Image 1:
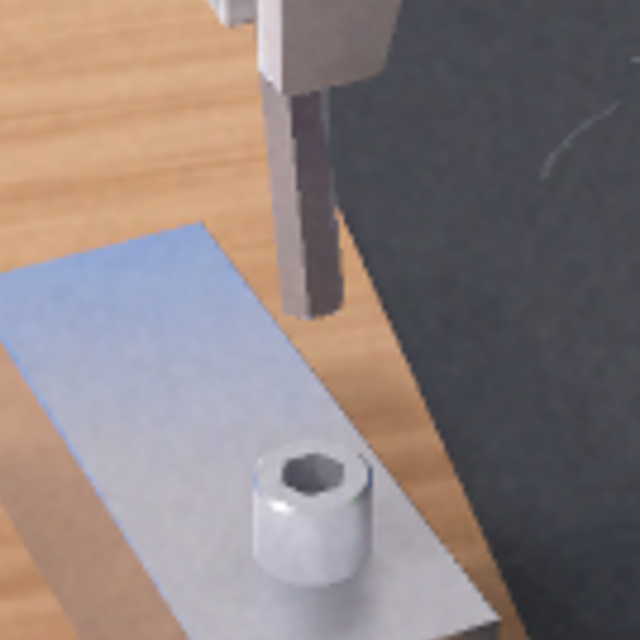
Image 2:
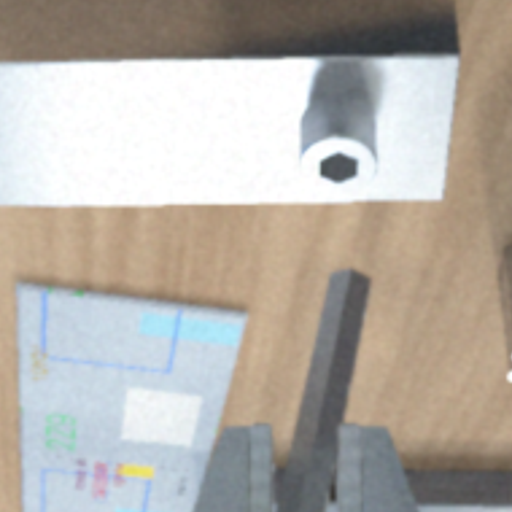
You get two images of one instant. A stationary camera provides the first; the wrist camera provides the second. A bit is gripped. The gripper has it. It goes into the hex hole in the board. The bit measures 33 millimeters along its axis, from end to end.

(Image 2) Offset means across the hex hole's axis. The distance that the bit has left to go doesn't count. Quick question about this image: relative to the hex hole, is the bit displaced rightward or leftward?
It's displaced rightward.
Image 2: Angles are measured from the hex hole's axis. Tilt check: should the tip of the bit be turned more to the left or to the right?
left
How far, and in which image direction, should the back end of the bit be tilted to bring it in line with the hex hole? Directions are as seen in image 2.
11° to the right
